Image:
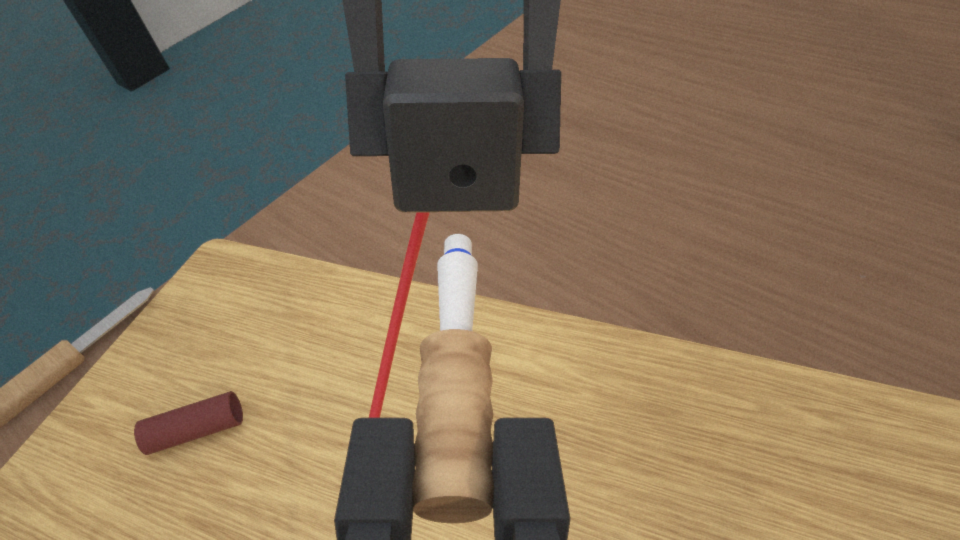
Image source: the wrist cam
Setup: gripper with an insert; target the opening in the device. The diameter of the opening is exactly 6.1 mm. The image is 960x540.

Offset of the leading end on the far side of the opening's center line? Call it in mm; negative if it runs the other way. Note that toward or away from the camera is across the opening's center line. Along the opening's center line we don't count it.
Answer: -0.1

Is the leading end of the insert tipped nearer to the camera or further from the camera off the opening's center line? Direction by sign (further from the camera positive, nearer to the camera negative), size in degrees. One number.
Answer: -7

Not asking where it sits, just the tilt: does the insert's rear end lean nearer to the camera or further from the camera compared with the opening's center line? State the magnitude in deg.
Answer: Further, 7°
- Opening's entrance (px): [462, 176]
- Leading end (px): [458, 242]
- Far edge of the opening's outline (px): [462, 187]
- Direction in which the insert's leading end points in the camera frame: [-0.01, -0.77, 0.63]
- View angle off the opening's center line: 35°
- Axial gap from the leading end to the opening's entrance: 22.7 mm
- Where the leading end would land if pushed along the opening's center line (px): [457, 176]
